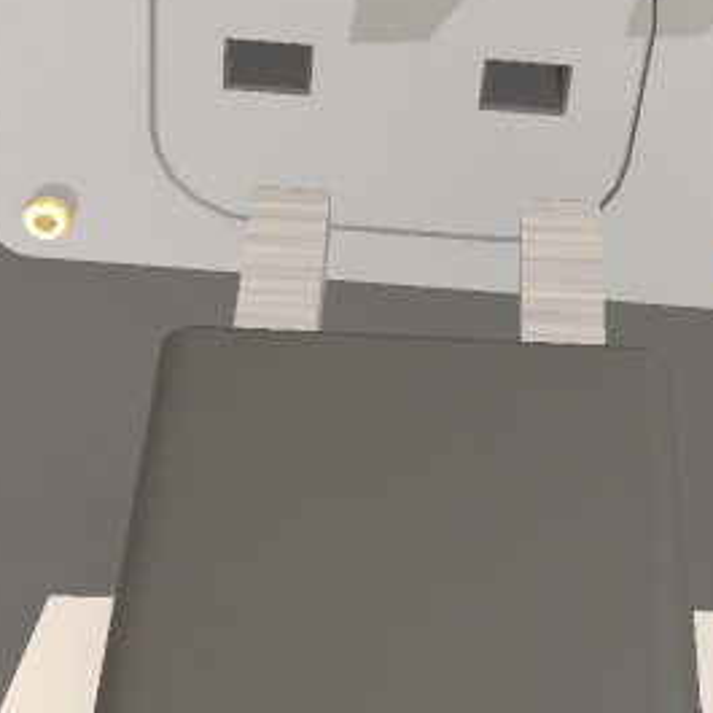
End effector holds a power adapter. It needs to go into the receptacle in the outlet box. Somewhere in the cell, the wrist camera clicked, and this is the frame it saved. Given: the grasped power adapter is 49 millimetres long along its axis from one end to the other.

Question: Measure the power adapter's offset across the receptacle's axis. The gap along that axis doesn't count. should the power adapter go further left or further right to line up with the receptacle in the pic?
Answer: further left

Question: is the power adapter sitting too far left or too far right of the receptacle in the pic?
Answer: too far right

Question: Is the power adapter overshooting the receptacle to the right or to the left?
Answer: right

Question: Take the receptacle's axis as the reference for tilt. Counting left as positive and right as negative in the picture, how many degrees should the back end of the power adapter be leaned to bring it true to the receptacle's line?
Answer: -2°

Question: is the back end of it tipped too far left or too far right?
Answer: left

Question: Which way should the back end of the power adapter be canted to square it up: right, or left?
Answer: It should be canted right.

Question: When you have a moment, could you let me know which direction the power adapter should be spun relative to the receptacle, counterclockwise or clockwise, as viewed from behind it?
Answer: Clockwise

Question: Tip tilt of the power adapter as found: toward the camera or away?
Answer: As found, the tip is tilted 15° toward the camera.

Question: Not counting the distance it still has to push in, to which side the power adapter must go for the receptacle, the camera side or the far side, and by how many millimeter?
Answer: To the camera side, 7 mm.
